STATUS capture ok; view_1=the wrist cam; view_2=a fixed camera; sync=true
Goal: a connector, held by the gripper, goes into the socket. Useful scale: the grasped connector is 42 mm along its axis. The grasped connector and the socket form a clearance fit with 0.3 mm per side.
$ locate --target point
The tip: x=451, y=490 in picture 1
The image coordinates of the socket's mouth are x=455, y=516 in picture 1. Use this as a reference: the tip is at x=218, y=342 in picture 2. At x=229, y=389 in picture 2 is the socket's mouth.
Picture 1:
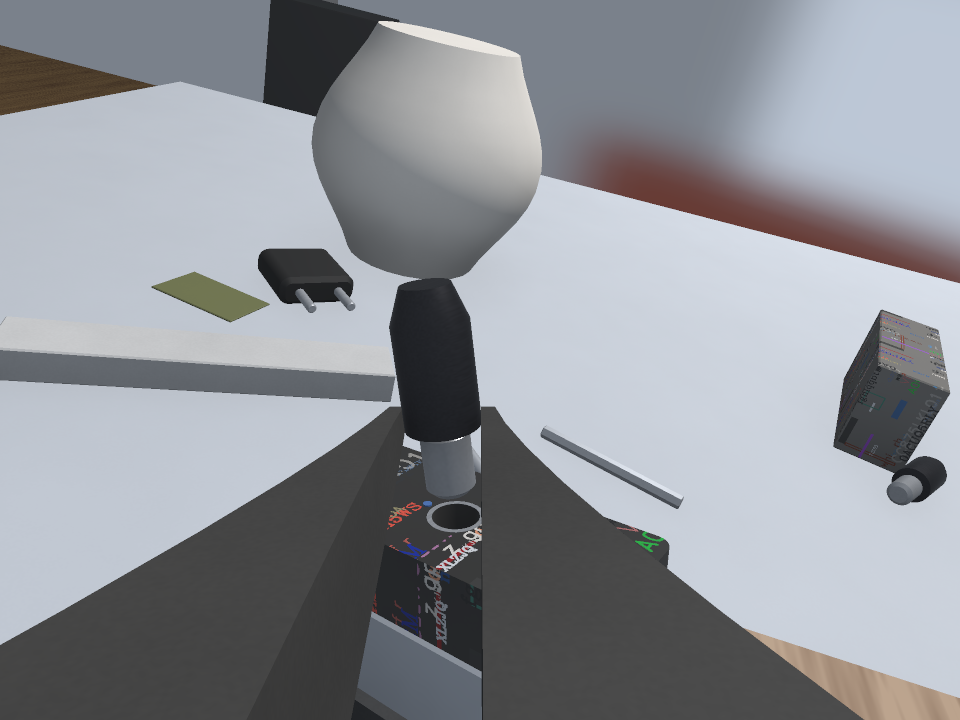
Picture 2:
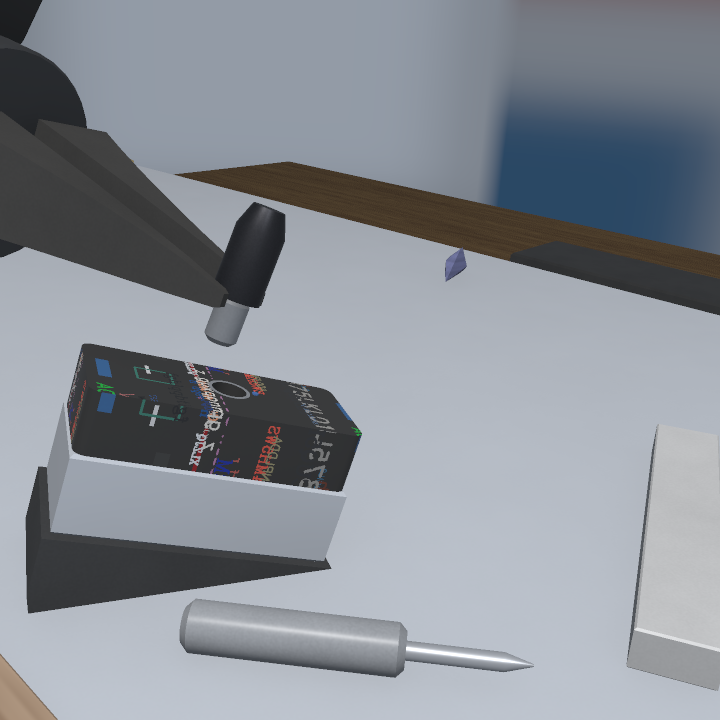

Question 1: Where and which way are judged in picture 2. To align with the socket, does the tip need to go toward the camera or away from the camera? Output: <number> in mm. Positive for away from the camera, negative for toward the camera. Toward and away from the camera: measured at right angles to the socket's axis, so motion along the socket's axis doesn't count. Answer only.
-6
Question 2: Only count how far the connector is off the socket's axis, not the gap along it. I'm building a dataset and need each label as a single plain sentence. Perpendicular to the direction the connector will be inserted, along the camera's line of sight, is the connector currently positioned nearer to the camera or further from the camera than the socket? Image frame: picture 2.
It is positioned further from the camera.
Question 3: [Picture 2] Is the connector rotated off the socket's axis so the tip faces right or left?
left
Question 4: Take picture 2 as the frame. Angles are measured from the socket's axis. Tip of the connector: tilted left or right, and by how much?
Left by 4.1°
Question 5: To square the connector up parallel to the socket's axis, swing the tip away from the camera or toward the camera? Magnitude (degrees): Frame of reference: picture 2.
away, 4.5 degrees
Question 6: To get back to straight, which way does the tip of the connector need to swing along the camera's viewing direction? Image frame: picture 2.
Away from the camera
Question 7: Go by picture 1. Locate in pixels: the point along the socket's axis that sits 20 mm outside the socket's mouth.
x=454, y=430
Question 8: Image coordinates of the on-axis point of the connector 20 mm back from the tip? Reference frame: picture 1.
x=439, y=396
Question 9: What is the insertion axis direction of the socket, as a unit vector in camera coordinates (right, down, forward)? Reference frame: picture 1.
[0.00, 0.95, 0.32]
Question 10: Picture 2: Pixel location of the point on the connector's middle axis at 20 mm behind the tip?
x=242, y=278
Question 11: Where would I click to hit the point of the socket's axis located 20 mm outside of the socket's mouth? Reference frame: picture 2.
x=248, y=326
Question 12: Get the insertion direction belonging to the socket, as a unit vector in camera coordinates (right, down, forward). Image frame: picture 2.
[-0.31, 0.91, 0.26]
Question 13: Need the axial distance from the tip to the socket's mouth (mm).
11 mm
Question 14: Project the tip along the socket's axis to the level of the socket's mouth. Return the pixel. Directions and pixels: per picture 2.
x=208, y=376
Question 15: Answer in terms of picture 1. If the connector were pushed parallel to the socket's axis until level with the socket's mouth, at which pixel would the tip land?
x=452, y=539
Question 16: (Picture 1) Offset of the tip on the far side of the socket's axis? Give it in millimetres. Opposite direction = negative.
-9
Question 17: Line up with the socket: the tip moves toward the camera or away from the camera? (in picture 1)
away
